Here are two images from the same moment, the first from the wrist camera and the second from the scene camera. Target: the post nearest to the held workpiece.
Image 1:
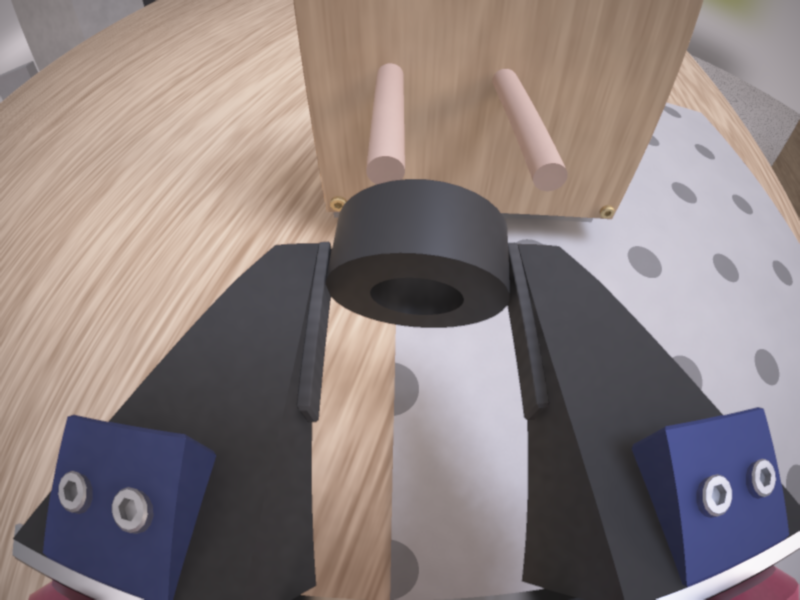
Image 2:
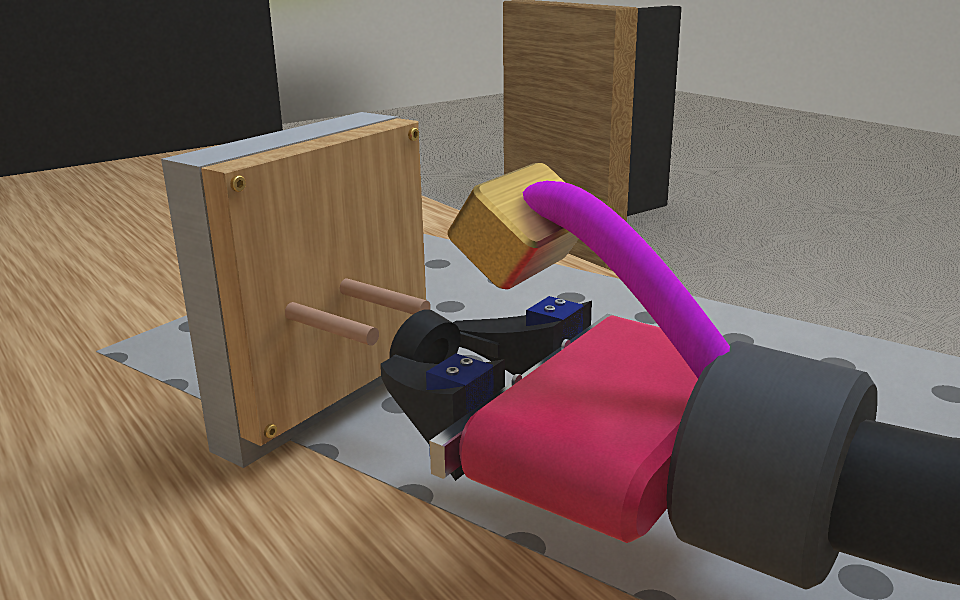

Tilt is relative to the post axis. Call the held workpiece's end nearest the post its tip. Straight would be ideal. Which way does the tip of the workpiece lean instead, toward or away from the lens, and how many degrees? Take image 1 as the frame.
Toward the lens, 11.6°

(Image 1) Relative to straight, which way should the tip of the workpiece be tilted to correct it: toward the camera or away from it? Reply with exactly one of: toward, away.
away

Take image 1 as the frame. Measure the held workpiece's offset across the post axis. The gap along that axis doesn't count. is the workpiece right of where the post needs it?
yes

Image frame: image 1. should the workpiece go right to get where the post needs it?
no

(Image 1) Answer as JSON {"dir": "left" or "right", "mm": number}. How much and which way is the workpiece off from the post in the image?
{"dir": "right", "mm": 7}

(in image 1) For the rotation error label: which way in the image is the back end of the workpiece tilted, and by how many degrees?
Left, 5.5°

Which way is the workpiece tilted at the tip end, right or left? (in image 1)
Right

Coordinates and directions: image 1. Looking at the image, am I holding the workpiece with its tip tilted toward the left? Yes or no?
No
